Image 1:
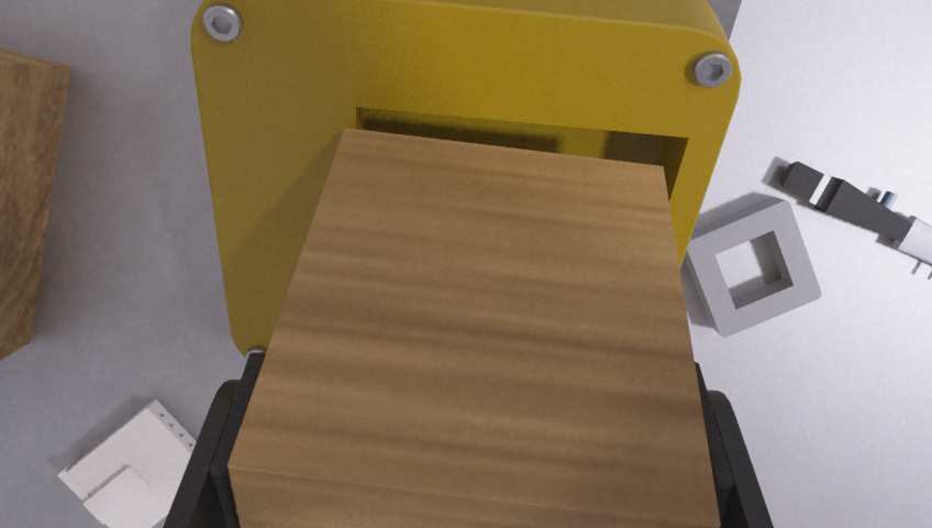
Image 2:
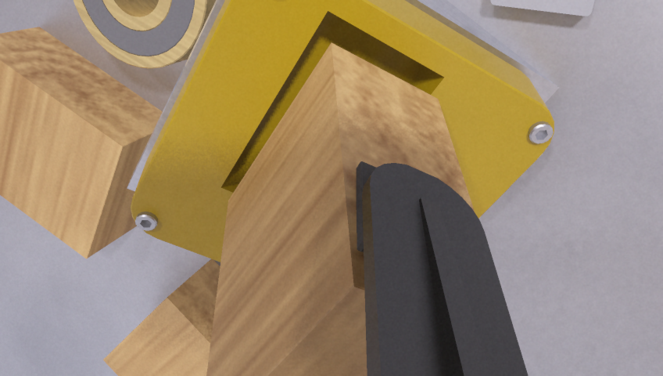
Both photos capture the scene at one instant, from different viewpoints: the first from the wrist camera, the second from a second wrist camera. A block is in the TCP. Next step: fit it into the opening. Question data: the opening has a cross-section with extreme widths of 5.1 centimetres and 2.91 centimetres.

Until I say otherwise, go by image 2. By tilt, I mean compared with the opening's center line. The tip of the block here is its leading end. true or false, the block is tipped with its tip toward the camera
true

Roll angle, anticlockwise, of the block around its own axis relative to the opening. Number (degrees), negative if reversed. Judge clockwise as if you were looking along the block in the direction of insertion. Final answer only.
-0.1

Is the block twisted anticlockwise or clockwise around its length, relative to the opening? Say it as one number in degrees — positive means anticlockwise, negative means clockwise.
-0.1

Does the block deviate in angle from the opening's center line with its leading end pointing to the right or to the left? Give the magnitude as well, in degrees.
0.7 degrees left

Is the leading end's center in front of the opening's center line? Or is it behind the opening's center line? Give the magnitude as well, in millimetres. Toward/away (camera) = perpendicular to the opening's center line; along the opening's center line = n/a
3.2 mm behind

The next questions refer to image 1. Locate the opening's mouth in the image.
[511, 199]

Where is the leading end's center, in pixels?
[494, 214]

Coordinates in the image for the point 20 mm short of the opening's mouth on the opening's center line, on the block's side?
[513, 280]

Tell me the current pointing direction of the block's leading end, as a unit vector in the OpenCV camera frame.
[0.08, -0.67, 0.73]

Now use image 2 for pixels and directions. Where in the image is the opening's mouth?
[325, 135]

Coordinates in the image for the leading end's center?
[326, 152]

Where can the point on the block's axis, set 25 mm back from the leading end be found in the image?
[331, 231]

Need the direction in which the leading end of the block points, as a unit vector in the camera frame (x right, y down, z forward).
[-0.05, -0.67, 0.74]

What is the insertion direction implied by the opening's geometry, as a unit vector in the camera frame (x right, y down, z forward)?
[-0.03, -0.62, 0.78]

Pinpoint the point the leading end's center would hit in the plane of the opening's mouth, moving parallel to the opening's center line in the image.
[326, 147]

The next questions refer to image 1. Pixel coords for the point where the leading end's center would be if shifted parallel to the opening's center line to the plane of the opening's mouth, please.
[494, 207]

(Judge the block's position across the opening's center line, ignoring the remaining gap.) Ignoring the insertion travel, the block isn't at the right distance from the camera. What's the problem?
It's too far from the camera.

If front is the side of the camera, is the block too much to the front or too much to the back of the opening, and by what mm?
Too much to the back, 1.4 mm.
